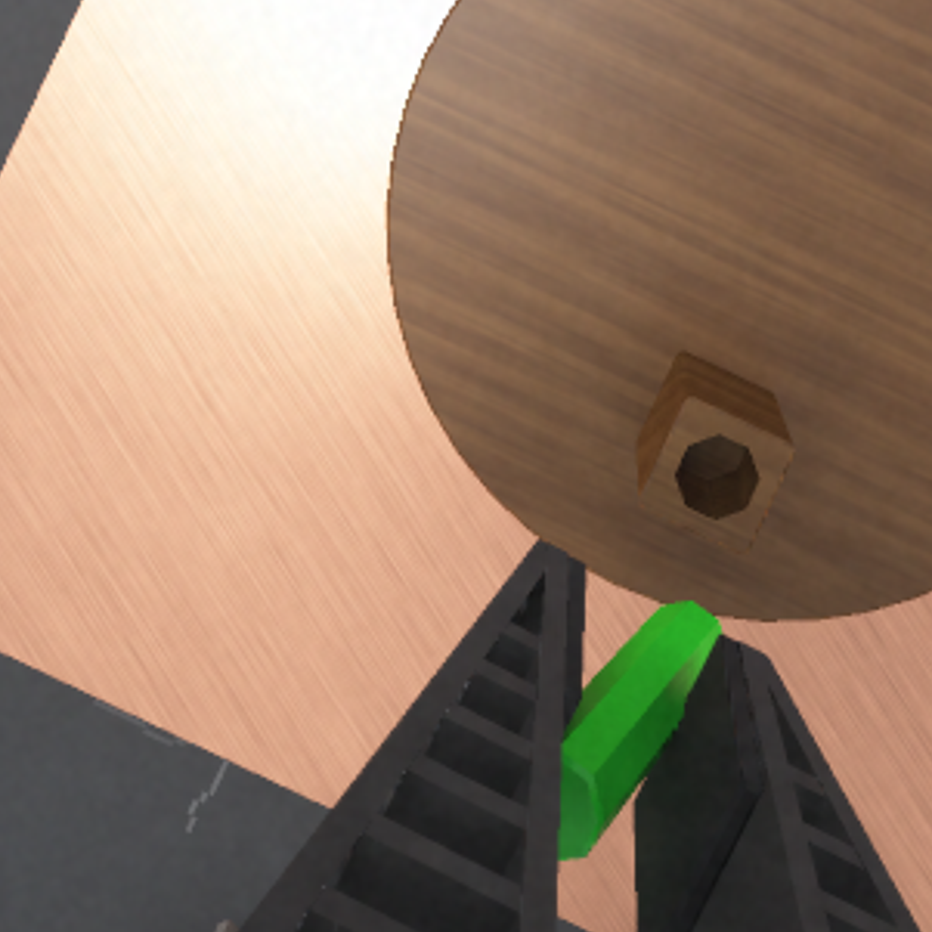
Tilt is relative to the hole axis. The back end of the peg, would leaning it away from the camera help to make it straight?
Yes
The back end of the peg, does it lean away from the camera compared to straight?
No
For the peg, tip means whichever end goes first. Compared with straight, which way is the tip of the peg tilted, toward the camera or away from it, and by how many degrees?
Away from the camera, 8°
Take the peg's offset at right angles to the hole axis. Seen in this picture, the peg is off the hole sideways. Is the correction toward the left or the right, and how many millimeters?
Toward the right, 5.8 mm
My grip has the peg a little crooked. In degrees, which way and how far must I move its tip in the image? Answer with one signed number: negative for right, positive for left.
20°
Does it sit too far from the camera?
Yes.
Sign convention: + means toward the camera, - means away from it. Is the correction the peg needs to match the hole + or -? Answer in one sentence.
The correction is +.
